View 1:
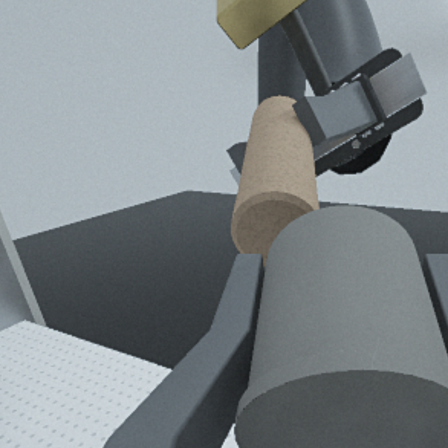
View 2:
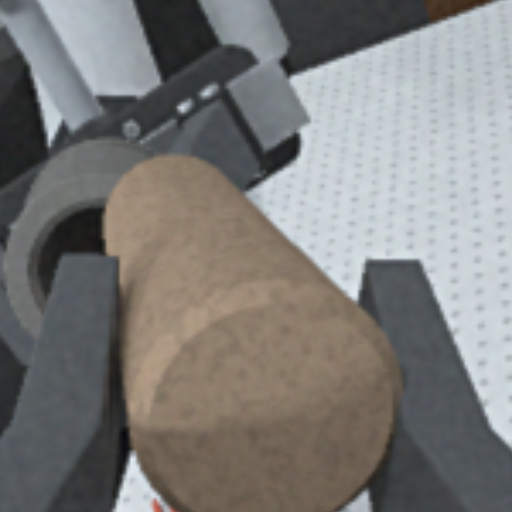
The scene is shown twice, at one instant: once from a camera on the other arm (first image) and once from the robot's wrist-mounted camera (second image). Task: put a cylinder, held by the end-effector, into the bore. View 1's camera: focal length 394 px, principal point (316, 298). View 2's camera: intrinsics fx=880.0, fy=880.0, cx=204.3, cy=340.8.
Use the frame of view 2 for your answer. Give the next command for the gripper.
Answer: Tilt the cylinder's rear end 3° left, pivoting on its leading end. Shift the cylinder 15 mm left and 13 mm toward the bottom of the picture. Then push it straight in.
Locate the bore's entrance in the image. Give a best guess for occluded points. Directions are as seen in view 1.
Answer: (341, 270)
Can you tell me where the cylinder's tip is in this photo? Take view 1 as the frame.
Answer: (276, 236)
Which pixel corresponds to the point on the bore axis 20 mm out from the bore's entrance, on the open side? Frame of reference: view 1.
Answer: (338, 231)
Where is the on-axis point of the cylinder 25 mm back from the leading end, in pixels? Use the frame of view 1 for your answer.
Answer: (278, 197)
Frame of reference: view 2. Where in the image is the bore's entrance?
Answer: (104, 274)
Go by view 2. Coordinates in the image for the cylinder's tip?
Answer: (173, 224)
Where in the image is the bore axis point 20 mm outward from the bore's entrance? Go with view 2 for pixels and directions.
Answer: (101, 300)
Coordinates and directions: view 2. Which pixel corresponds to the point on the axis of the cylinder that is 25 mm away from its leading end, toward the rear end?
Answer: (187, 252)
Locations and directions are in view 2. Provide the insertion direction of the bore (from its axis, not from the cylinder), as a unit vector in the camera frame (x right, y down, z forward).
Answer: [-0.08, -0.33, 0.94]
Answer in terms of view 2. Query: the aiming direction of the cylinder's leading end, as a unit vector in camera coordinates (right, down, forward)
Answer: [-0.13, -0.33, 0.94]
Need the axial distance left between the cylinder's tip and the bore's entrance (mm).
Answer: 12 mm
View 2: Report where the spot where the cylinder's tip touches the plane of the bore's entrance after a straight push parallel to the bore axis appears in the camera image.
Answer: (171, 212)
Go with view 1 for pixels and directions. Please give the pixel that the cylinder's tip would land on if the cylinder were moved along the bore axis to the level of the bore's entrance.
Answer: (273, 260)
